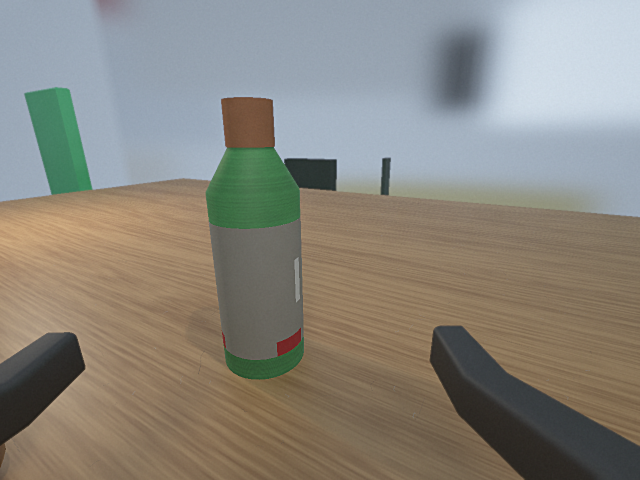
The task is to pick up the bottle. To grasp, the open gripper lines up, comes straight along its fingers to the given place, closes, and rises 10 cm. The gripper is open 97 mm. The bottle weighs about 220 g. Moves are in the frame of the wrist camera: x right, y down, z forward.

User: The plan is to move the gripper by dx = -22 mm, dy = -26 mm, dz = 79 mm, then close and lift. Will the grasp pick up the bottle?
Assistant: No

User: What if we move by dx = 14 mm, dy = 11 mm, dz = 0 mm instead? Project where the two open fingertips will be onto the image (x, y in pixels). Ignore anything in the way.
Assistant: [130, 391] and [479, 384]

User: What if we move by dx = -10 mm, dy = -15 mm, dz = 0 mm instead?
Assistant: [46, 298] and [396, 293]

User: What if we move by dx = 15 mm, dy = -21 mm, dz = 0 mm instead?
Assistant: [136, 275] and [485, 270]

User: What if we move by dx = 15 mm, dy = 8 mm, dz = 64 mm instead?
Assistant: [213, 322] and [415, 318]

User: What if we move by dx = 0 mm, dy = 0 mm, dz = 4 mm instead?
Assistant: [92, 347] and [426, 341]

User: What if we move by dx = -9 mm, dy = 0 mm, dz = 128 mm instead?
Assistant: [210, 285] and [352, 283]

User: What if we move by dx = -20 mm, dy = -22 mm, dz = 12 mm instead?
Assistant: [47, 266] and [354, 262]

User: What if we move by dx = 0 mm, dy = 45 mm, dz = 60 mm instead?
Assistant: [178, 402] and [386, 397]
